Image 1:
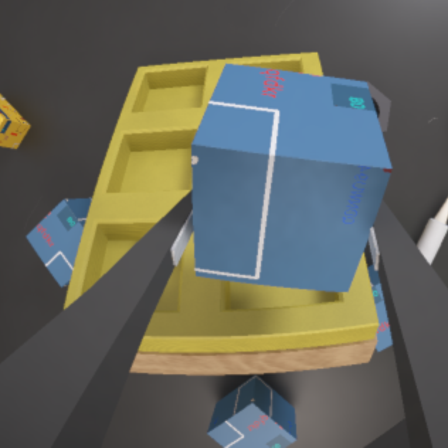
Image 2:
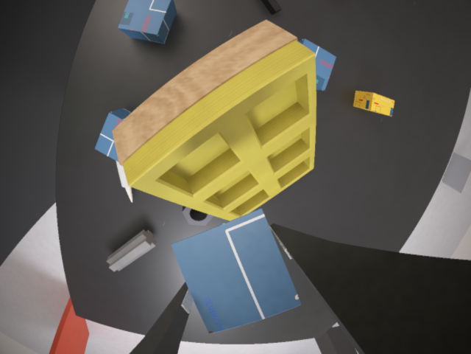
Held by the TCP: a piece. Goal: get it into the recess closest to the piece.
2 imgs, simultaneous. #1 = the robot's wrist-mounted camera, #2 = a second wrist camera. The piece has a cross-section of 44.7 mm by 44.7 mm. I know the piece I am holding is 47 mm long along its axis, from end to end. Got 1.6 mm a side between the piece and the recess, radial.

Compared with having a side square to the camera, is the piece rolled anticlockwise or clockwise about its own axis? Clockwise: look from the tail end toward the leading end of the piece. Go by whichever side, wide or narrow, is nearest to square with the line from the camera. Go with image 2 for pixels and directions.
anticlockwise
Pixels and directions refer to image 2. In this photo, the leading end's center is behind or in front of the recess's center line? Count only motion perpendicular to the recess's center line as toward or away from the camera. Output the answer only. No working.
in front
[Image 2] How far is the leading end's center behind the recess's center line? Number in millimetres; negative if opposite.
-17.6
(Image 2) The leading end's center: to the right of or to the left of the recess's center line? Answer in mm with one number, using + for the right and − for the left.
-6.0
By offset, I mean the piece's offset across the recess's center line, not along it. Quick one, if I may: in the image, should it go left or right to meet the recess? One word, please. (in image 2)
right
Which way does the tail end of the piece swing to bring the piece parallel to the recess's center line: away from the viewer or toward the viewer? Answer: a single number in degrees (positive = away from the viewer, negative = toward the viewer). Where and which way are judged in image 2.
-11.3
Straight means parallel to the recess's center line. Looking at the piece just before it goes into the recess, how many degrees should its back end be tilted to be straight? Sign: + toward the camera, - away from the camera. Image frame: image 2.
+11.3°
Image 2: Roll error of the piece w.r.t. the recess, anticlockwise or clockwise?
clockwise
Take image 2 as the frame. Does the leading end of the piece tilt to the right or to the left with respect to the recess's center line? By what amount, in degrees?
right, 7.7°
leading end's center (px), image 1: (276, 232)
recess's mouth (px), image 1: (278, 256)
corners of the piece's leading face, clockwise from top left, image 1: (219, 181), (338, 195), (347, 292), (195, 276)
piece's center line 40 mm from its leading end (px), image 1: (291, 130)
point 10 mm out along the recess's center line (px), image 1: (276, 244)
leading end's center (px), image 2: (224, 226)
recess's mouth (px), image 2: (204, 170)
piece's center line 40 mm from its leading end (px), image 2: (251, 293)
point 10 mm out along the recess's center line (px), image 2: (210, 181)
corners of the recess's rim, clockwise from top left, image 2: (158, 179), (218, 134), (241, 162), (193, 196)
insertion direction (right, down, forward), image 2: [-0.49, -0.77, 0.42]
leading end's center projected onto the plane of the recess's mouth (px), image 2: (189, 162)
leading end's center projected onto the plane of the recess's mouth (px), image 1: (284, 293)
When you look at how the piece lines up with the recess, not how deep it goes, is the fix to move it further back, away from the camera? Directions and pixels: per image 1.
Yes
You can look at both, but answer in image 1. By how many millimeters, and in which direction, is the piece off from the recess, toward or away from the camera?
18.5 mm toward the camera
